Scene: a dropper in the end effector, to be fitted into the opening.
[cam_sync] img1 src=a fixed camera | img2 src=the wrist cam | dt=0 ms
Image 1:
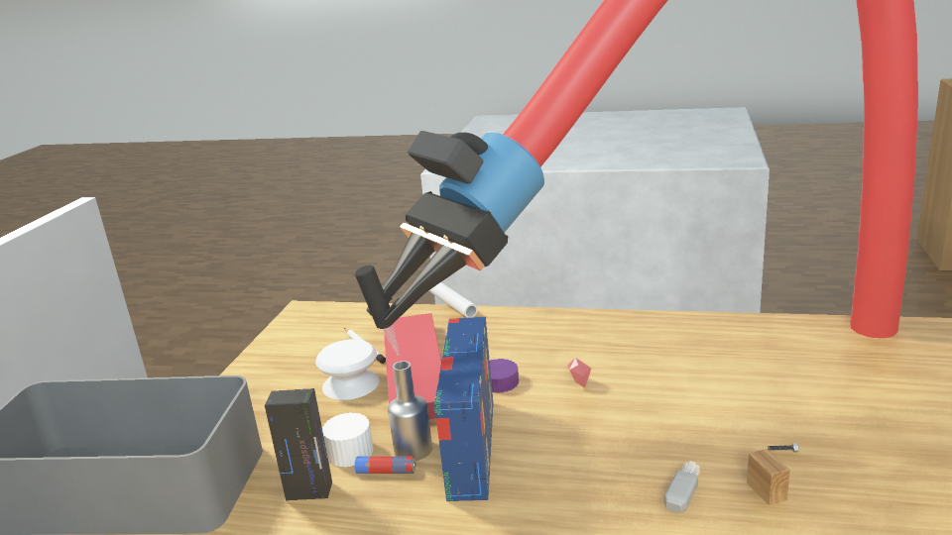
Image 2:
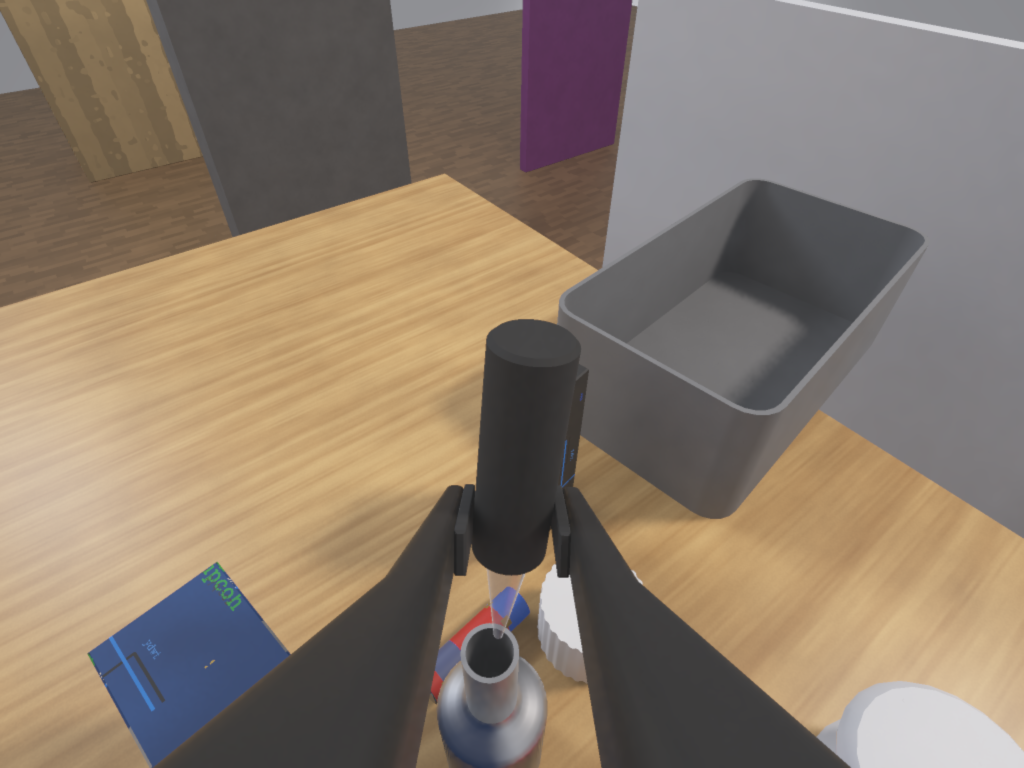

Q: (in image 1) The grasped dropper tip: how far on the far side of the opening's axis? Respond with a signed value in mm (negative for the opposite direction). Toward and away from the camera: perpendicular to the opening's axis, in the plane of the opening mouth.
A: 1.8

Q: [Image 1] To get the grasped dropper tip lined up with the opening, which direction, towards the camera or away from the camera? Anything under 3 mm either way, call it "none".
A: none

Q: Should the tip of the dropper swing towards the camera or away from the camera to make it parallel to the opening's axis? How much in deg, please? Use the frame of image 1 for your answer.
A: 2° towards

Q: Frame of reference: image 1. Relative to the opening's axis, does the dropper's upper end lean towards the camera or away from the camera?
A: Towards

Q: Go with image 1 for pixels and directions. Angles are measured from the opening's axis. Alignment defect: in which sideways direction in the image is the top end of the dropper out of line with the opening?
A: Left

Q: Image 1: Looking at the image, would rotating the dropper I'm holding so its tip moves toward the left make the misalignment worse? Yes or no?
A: No
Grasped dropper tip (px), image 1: [398, 354]
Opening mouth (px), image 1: [401, 365]
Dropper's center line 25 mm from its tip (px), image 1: [388, 330]
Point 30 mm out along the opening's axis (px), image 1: [397, 334]
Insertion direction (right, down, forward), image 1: [0.08, 0.91, 0.40]
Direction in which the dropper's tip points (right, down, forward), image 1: [0.28, 0.85, 0.44]
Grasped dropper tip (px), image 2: [498, 634]
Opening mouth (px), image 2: [489, 652]
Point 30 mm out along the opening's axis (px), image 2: [487, 598]
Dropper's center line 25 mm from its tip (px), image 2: [506, 567]
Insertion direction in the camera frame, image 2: [-0.01, 0.72, 0.69]
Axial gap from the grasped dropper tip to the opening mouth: 10.1 mm
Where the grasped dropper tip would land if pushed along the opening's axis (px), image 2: [498, 651]
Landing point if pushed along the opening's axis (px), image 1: [399, 364]
